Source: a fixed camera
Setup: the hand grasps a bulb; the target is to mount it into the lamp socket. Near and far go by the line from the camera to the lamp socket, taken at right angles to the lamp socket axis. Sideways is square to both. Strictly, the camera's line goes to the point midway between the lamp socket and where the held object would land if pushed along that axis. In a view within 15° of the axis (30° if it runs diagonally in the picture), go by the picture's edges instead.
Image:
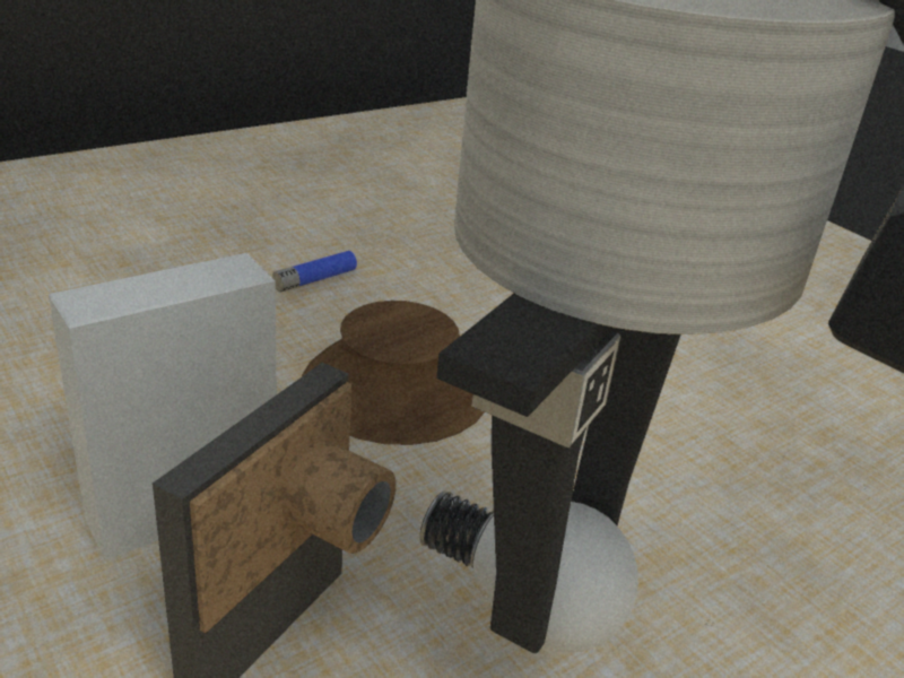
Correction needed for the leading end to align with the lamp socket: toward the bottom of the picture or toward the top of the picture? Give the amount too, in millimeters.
Down, 6.0 mm
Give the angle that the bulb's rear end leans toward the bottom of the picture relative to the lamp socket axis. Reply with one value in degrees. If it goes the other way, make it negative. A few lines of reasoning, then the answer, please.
Leading end at x=433, y=517
50 mm back along its center line: x=601, y=593
If it were straight, that would be at x=598, y=597
The difference has a component of 5.4 px toward the top of the picture
At about 3.95 px/mm, that's 5.4 / 3.95 = 1.4 mm
Its rear end leans asin(1.4 / 50) = 2° that way, so its leading end points toward the bottom of the picture
So: -2
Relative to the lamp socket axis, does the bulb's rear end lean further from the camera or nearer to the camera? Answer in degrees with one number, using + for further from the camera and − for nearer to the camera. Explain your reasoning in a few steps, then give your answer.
Leading end at x=433, y=517
50 mm back along its center line: x=601, y=593
If it were straight, that would be at x=598, y=597
The difference has a component of 0.8 px further from the camera
At about 0.62 px/mm, that's 0.8 / 0.62 = 1.3 mm
Its rear end leans asin(1.3 / 50) = 1° that way, so its leading end points nearer to the camera
So: 1
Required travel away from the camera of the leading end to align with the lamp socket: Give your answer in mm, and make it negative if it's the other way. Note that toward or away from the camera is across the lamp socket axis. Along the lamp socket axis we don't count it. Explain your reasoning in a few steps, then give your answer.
Leading end at x=433, y=517, lamp socket at x=371, y=511
Gap along the axis ≈ 11.1 mm
Pushed straight in, it lands at x=400, y=501
Its miss has a component of 21.0 px further from the camera
Scale that way ≈ 1.4 px/mm
Offset = 21.0 / 1.4 = 15.0 mm
So: -15.0
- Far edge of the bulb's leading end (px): x=441, y=521
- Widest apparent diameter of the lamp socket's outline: 67 px
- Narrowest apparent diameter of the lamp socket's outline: 26 px
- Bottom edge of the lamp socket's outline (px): x=356, y=542
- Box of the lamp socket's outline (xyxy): [352, 481, 390, 542]
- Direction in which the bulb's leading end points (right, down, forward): [-0.88, -0.32, 0.36]
